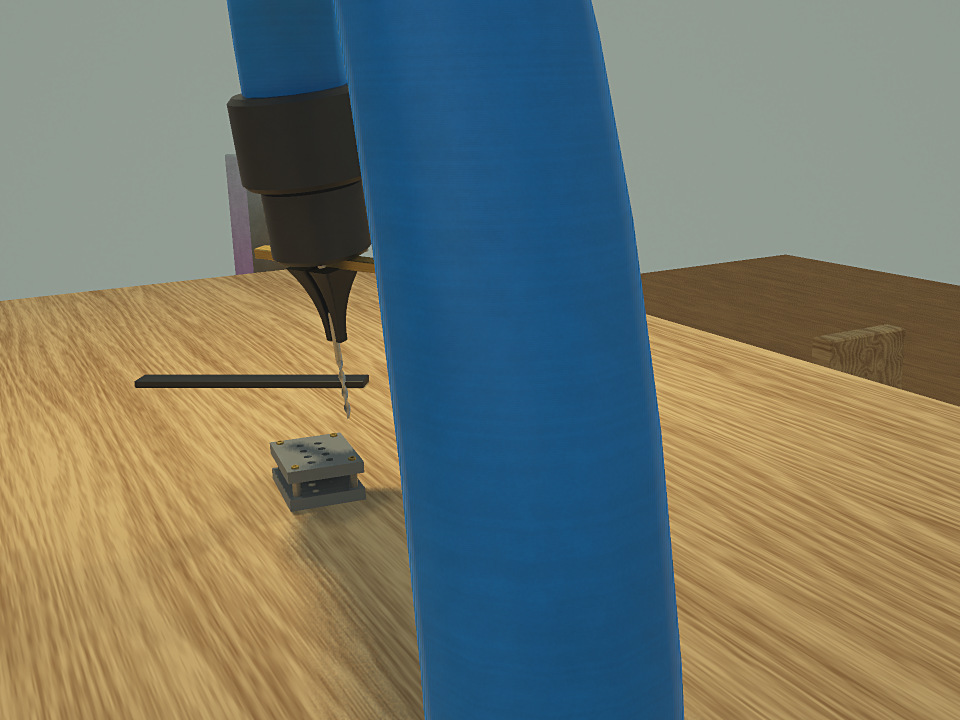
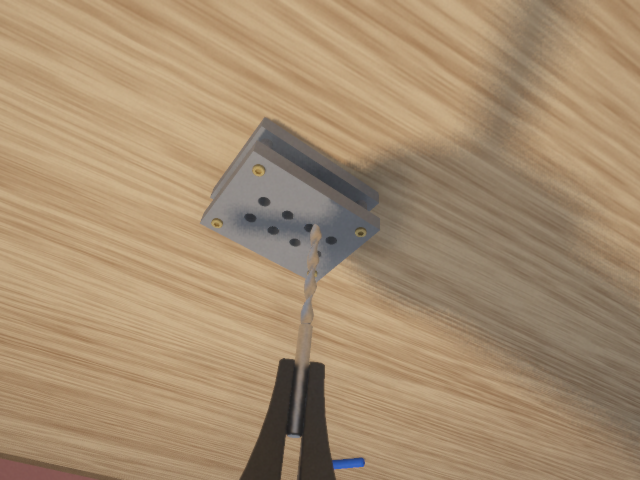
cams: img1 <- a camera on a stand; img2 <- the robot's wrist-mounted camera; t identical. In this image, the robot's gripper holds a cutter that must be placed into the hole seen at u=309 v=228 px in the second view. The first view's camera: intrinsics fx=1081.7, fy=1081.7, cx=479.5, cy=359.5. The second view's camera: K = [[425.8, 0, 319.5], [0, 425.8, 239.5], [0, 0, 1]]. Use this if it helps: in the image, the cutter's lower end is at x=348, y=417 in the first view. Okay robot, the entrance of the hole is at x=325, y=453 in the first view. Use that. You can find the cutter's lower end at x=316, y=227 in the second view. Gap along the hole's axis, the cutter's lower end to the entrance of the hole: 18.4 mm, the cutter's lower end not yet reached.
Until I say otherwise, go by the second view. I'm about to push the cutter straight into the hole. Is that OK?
Not yet. Tilt the cutter's back end 7 degrees nearer to the camera, pivoting on its leading end. Shift the cutter 2.5 mm to the left and 18.3 mm further from the camera. Then push it straight in.
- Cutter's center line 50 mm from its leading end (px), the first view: x=335, y=339
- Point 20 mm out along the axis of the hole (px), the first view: x=323, y=421
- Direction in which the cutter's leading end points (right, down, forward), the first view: [0.11, 0.93, 0.35]
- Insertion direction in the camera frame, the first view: [0.03, 0.97, 0.25]
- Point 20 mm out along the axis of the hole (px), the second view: x=305, y=265
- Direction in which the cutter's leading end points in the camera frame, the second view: [0.08, -0.79, 0.61]
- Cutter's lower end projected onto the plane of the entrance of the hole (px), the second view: x=320, y=194
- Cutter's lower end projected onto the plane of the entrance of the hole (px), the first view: x=350, y=446
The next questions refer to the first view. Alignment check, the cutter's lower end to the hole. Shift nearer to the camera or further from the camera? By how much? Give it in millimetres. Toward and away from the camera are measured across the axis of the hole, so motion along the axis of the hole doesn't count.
Nearer, 10.5 mm
